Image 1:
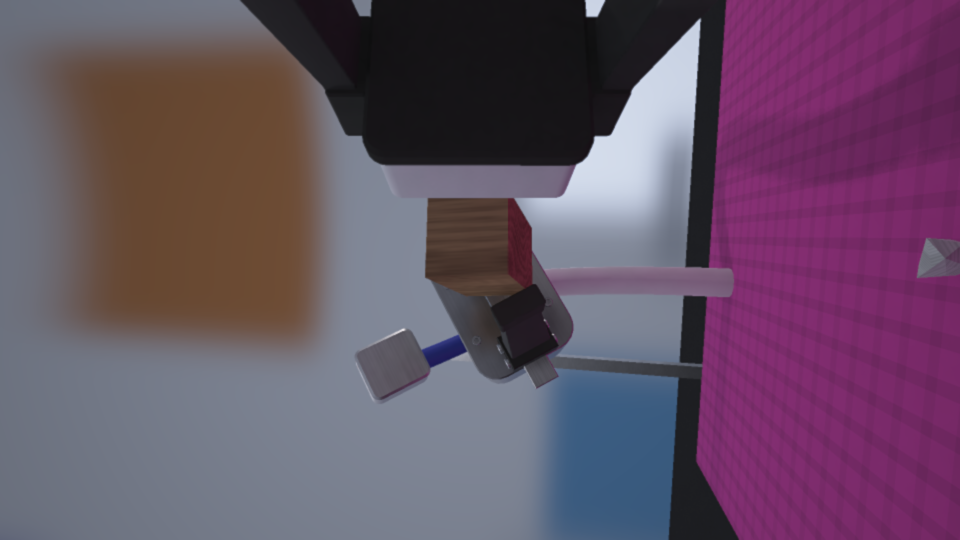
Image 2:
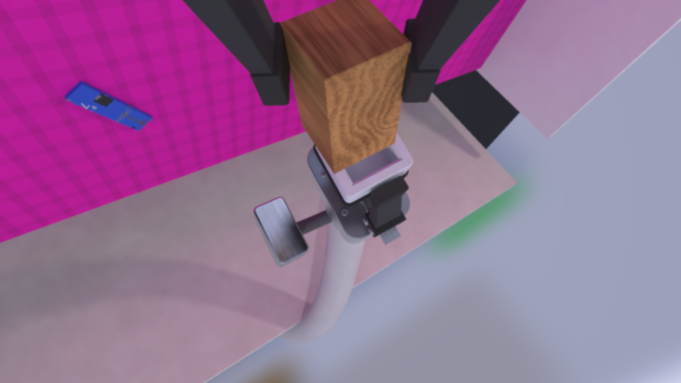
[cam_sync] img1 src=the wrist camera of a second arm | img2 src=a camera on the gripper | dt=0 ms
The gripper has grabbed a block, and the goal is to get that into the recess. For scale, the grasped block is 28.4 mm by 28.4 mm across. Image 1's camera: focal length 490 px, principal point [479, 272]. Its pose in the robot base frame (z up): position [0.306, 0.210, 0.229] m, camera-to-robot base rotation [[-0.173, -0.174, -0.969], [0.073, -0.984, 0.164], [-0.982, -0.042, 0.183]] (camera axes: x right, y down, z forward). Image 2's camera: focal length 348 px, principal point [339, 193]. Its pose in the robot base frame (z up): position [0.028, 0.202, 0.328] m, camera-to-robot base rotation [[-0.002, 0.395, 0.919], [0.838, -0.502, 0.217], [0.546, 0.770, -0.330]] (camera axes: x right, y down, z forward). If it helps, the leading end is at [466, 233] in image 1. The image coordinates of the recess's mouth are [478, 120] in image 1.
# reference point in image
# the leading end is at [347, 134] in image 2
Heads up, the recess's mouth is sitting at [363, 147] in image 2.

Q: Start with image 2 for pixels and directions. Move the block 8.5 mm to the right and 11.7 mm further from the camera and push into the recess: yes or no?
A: No. Swing the block's rear end 6° to the right and 15° nearer to the camera, pivoting on its leading end. Then make that move, and slide it straight in.
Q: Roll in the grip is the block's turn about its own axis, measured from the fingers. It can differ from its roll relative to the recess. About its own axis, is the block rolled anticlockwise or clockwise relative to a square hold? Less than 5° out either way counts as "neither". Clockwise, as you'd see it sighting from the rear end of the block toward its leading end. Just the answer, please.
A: anticlockwise
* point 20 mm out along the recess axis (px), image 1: [478, 159]
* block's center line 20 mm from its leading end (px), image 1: [481, 247]
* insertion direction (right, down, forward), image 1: [0.00, -0.26, -0.97]
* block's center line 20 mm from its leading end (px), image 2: [346, 101]
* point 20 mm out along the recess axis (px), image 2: [366, 134]
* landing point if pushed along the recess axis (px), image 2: [344, 165]
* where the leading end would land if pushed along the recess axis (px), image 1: [462, 171]
